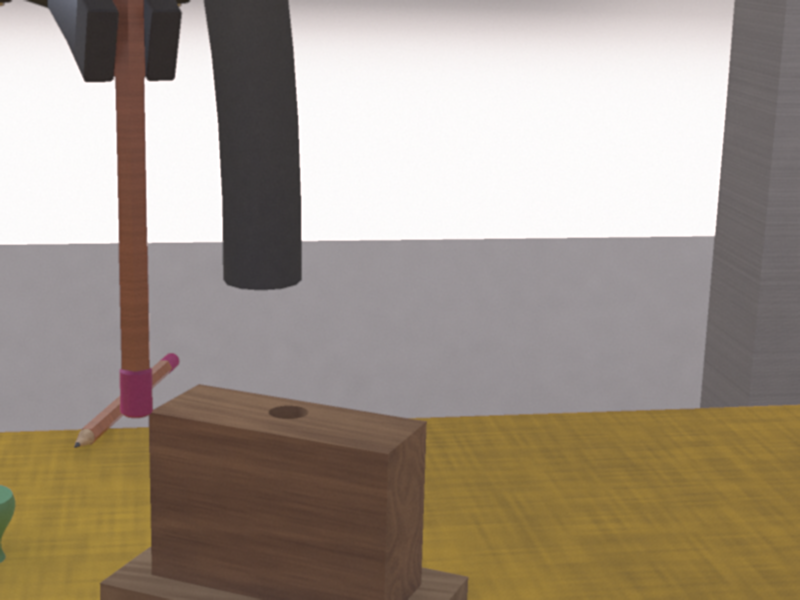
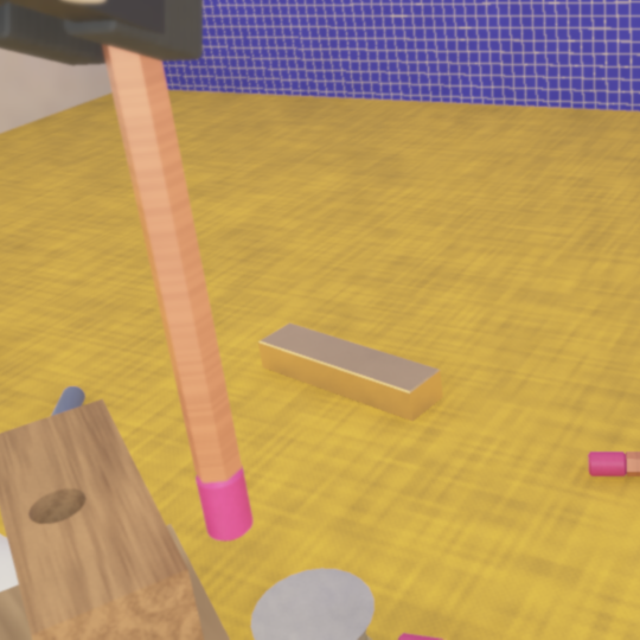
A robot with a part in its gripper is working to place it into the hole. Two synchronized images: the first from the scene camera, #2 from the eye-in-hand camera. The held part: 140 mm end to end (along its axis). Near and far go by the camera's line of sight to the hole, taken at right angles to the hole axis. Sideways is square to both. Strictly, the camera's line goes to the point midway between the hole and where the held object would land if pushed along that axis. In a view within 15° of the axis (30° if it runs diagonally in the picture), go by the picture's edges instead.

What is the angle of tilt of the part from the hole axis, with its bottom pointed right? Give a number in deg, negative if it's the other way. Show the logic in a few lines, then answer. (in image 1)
Bottom at (136, 414)
50 mm back along its center line: (133, 241)
If it were straight, that would be at (132, 241)
The difference has a component of 0.3 px right
At about 3.72 px/mm, that's 0.3 / 3.72 = 0.1 mm
Its top leans asin(0.1 / 50) = 0° that way
=> 0
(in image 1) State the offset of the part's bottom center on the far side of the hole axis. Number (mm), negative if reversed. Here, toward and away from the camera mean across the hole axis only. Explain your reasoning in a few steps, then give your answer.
Image 1: bottom at (136, 414), hole at (288, 412)
Image 2: bottom at (231, 529), hole at (57, 505)
Let g be the gap along the axis, d the offset away from image 1's camera, and s the offset to the right in image 1
s ≈ -43.1 mm
In image 1 it looks -0.6 mm out along the axis: 0.94 g + 0.33 d + 0.02 s = -0.6
In image 2 it looks 28.9 mm across the axis (right is positive): -0.85 d - 0.52 s = 28.9
Solving: g = 3.0 mm, d = -7.6 mm
=> -7.6
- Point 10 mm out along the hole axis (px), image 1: (288, 379)
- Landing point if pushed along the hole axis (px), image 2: (233, 541)
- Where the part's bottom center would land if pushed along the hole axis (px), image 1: (136, 424)
